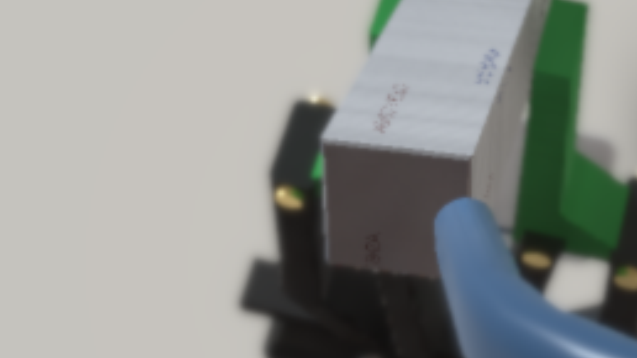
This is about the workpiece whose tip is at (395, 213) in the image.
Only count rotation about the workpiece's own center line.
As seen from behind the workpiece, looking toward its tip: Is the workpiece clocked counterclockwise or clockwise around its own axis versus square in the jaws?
clockwise
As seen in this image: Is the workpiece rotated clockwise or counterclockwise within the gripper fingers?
counterclockwise
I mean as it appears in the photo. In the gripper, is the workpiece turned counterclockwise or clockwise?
counterclockwise
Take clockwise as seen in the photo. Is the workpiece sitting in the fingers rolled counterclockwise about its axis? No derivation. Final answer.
yes
